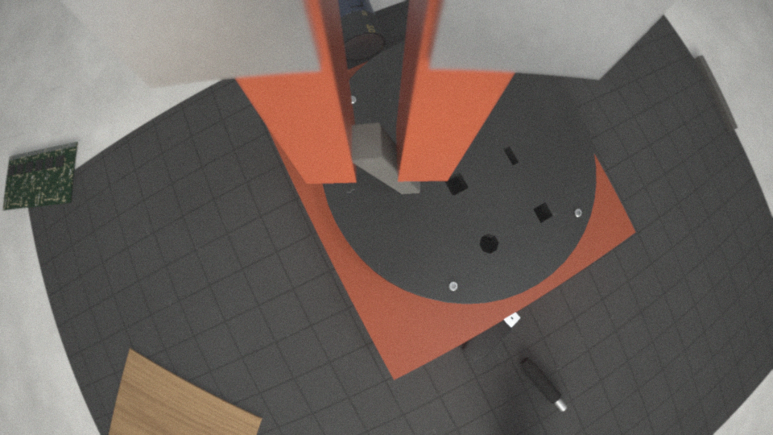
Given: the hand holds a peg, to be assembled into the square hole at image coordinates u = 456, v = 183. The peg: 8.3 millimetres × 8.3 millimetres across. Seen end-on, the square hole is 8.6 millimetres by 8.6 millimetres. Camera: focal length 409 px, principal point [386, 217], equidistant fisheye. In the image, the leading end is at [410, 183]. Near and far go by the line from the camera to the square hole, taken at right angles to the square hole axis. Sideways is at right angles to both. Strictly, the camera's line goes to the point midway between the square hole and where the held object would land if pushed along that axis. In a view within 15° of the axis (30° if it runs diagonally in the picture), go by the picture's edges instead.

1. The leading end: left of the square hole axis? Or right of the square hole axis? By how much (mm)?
left, 17.7 mm

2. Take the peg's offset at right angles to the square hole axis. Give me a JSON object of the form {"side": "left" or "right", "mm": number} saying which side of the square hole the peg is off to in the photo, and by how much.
{"side": "left", "mm": 17.7}

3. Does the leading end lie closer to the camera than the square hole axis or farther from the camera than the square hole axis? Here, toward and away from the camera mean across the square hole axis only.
closer

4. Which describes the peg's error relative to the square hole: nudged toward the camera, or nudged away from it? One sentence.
It's nudged toward the camera.

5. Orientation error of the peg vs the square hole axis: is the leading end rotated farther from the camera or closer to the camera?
farther

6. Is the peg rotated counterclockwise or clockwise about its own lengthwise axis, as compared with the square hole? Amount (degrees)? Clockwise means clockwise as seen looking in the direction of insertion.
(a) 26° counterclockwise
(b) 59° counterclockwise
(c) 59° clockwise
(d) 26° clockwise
d

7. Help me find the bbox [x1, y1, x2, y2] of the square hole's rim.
[443, 171, 468, 196]

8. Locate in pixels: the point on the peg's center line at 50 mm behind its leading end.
[385, 161]

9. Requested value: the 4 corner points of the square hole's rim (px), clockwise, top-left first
[443, 179], [459, 171], [468, 187], [452, 196]

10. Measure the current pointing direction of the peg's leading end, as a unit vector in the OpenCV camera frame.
[0.20, 0.05, 0.98]

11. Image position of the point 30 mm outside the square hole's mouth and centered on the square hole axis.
[470, 164]

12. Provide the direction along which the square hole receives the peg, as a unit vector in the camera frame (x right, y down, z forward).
[-0.02, 0.17, 0.99]

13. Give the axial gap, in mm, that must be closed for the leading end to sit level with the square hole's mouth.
17.1 mm

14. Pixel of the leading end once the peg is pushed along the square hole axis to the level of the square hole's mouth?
[407, 192]
